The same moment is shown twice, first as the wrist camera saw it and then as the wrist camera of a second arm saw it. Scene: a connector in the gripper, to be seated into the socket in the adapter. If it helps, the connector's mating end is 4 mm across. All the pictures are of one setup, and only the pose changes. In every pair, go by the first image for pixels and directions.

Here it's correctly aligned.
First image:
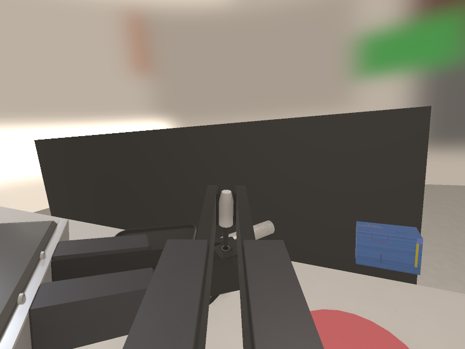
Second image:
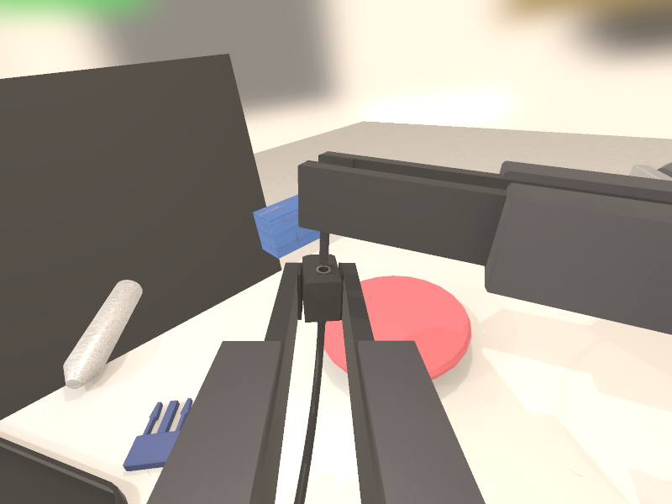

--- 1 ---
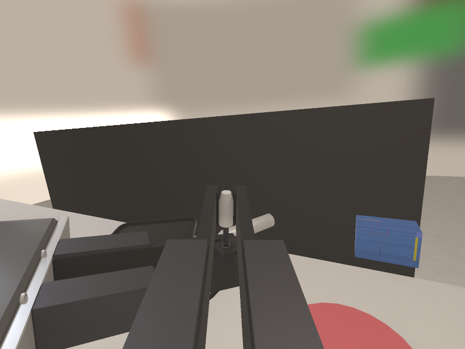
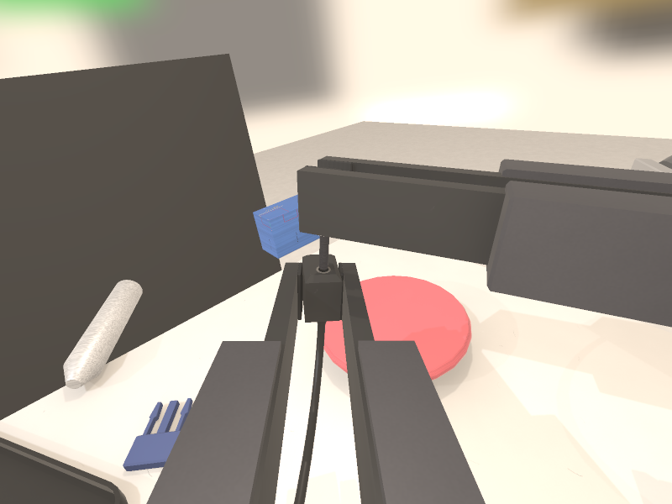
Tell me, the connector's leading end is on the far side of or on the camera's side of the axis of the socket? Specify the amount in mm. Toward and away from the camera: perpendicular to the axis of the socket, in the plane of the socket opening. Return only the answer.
0.0 mm
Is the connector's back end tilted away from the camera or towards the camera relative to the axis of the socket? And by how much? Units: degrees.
0°
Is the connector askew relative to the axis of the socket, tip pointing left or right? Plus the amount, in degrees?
0°
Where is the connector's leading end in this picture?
(225, 244)

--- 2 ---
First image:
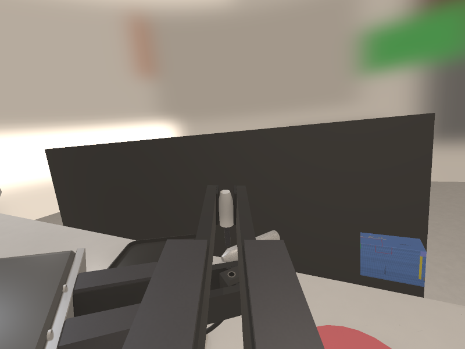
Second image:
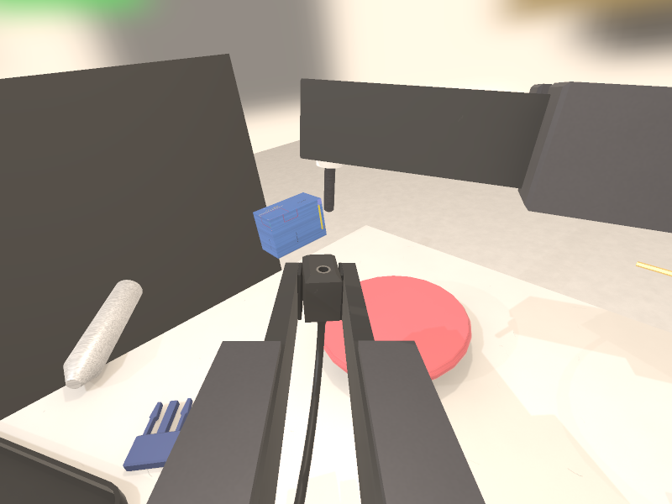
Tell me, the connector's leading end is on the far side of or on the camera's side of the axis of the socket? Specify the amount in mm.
camera's side, 2.3 mm
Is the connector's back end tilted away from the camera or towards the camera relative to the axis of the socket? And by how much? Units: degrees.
0°
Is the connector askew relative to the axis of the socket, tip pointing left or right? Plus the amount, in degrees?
right, 2°
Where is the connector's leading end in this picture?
(227, 245)

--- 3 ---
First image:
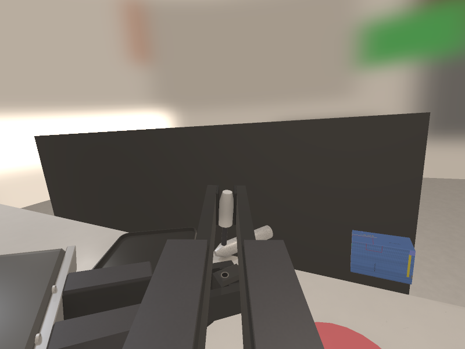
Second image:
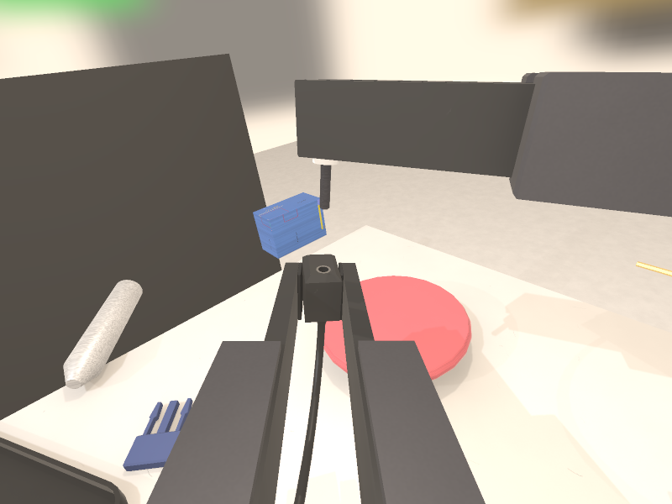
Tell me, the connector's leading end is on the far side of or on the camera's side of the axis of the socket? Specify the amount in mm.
0.0 mm
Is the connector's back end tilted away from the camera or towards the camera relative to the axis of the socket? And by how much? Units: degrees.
away, 1°
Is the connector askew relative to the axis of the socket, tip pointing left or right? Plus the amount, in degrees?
left, 3°
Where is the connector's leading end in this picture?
(223, 244)

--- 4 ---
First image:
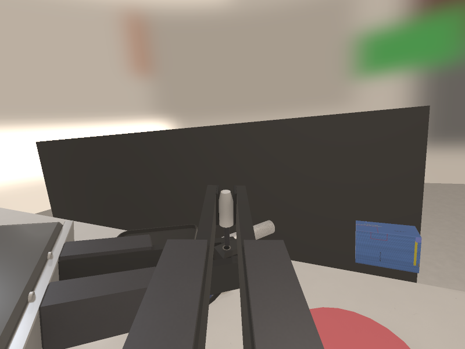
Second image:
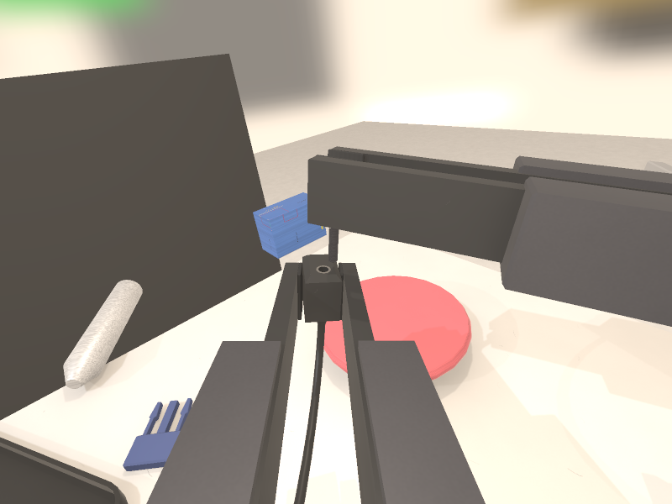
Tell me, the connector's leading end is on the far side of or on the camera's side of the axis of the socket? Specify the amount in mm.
camera's side, 4.0 mm
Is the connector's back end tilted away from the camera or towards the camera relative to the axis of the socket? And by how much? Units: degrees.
0°
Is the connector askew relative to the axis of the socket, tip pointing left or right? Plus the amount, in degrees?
right, 2°
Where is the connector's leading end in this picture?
(227, 245)

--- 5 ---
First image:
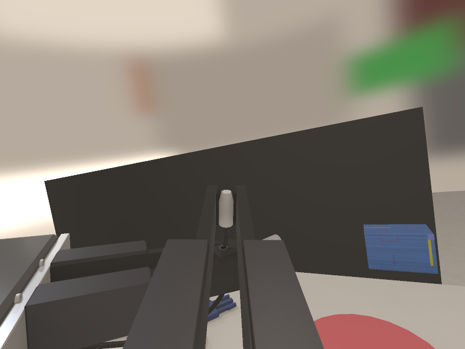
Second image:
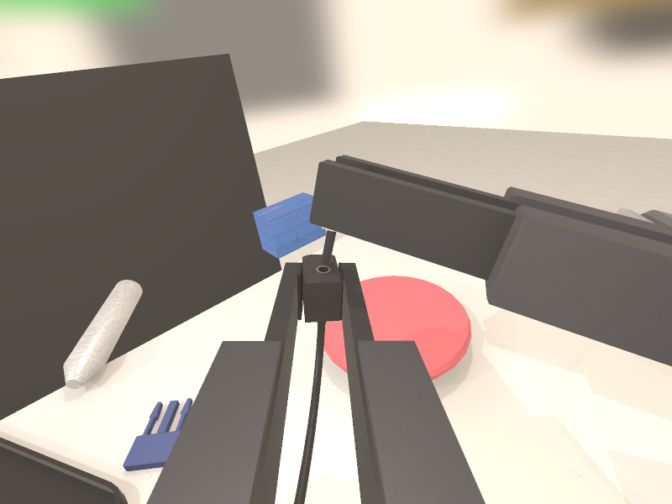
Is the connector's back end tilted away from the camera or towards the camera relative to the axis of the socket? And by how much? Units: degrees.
towards, 7°
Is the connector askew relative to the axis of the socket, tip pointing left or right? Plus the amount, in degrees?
left, 5°
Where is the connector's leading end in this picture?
(225, 245)
